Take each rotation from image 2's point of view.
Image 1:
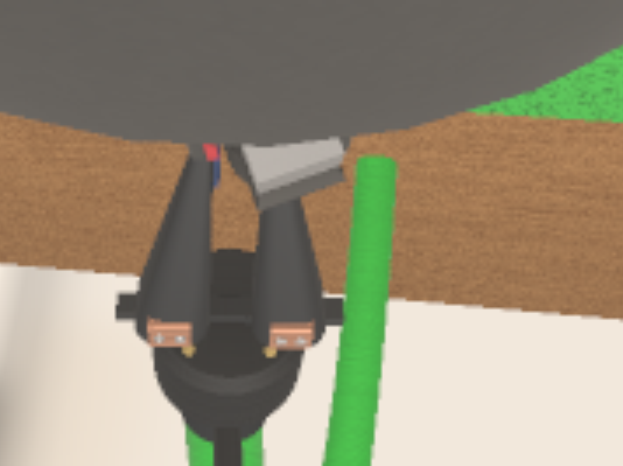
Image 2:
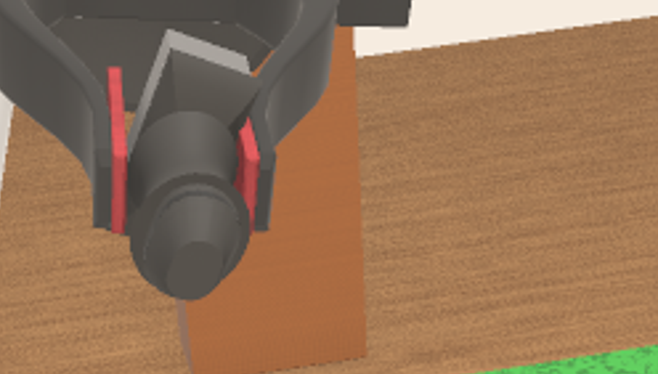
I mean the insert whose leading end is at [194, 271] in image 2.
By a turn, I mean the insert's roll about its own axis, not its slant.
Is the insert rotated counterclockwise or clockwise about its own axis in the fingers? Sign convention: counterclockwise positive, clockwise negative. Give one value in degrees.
-17.4

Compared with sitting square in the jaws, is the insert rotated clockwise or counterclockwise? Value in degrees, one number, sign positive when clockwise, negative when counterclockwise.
17.4
